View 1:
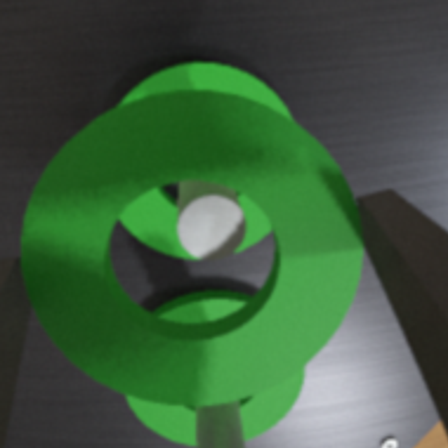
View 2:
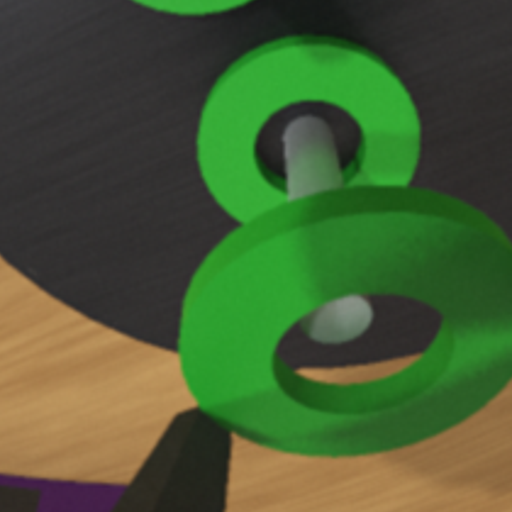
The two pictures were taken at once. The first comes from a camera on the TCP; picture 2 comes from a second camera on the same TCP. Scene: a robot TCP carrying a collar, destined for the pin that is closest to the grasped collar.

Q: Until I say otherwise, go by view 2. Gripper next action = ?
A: It's lined up and straight, so slide it straight on.
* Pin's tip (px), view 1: [212, 228]
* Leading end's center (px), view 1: [192, 250]
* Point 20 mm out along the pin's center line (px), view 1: [222, 291]
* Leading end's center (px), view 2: [357, 328]
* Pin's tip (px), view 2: [335, 318]
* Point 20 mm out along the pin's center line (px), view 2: [358, 458]
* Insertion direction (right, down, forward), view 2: [-0.11, -0.45, 0.89]
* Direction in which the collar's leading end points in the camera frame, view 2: [-0.11, -0.44, 0.89]
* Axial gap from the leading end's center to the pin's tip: 4 mm
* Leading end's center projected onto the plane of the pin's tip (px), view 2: [353, 304]
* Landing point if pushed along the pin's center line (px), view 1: [191, 239]
